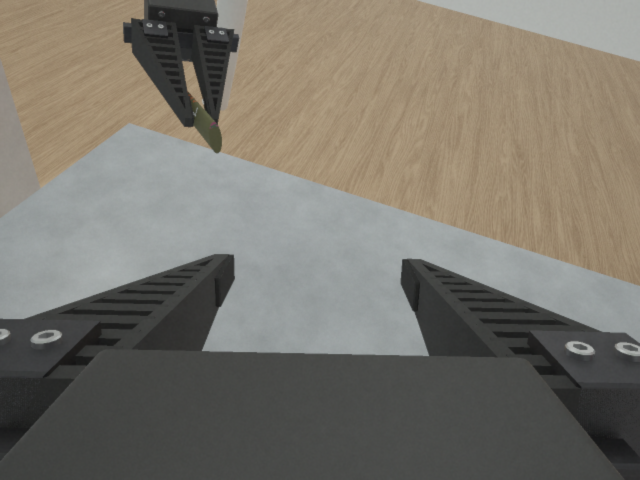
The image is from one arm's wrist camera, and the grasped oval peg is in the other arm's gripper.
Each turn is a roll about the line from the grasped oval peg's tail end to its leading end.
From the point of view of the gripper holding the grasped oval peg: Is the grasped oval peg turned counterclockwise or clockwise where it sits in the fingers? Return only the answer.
Clockwise
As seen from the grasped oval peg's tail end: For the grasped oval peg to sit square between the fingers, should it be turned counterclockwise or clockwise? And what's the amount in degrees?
Counterclockwise, 10°
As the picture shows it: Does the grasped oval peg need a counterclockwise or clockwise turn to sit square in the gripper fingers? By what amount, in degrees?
Clockwise, 10°
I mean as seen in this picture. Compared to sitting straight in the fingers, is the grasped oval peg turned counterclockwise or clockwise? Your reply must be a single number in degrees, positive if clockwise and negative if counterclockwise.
-10
